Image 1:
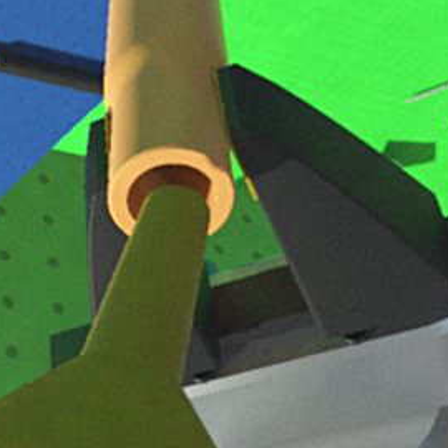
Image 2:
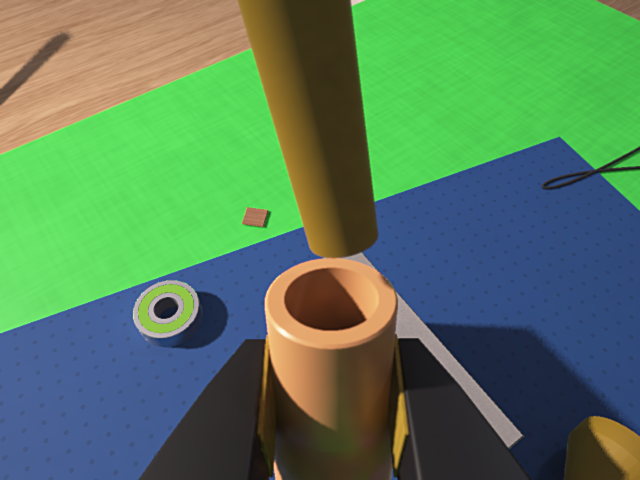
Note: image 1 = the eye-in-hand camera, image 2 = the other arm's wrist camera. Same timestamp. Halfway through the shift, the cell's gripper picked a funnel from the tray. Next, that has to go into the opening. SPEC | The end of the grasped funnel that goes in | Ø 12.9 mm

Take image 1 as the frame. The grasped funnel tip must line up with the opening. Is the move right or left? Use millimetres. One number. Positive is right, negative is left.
-0.7
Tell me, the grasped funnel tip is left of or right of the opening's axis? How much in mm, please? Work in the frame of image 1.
right, 0.7 mm
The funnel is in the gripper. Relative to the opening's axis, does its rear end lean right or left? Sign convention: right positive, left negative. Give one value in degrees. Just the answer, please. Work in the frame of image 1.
-11.5
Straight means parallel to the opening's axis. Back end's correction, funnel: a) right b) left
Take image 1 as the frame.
a
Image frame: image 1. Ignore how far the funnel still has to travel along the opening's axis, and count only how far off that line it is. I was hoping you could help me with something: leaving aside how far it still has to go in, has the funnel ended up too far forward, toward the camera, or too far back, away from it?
forward
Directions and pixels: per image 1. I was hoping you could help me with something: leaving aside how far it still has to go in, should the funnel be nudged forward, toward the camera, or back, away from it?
back
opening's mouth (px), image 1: [171, 200]
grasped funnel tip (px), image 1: [176, 213]
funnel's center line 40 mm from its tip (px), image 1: [115, 419]
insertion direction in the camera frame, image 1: [0.10, -0.71, 0.70]
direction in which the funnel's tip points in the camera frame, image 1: [0.29, -0.68, 0.67]
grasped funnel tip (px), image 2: [343, 239]
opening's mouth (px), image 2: [331, 296]
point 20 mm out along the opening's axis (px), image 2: [329, 179]
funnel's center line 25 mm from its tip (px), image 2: [308, 64]
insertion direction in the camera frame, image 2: [0.02, 0.82, 0.57]
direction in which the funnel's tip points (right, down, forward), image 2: [0.20, 0.85, 0.48]
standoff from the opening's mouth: 8.3 mm
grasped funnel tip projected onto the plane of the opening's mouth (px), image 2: [343, 282]
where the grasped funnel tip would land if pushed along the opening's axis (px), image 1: [174, 180]
